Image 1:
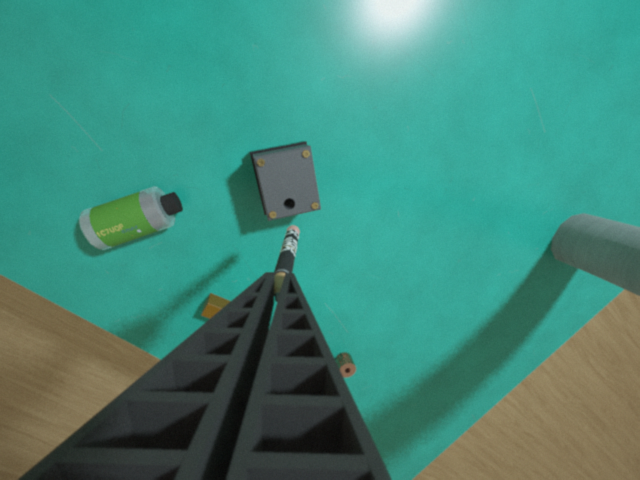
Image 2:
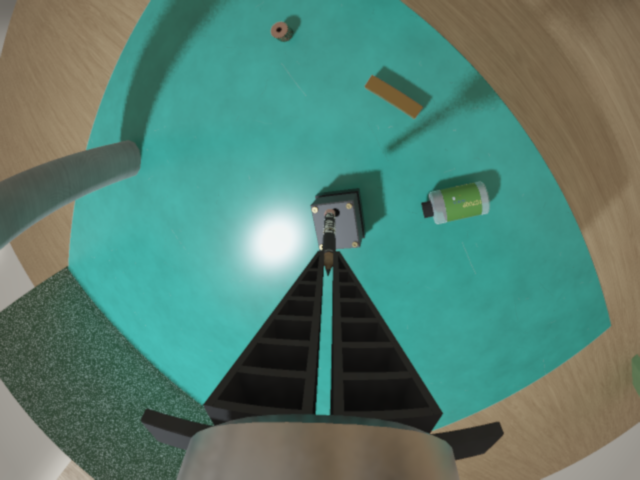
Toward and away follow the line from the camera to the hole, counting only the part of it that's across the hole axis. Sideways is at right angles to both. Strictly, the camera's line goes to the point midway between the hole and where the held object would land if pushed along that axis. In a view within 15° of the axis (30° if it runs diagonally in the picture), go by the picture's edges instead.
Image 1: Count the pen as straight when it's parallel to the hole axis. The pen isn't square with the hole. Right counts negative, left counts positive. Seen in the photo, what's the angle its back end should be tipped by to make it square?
-11°

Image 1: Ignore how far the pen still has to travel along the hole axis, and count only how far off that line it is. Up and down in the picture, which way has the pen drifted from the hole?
Down

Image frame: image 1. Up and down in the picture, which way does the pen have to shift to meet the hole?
Up

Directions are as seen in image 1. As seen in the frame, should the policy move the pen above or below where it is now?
Above

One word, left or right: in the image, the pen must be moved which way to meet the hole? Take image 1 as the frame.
right
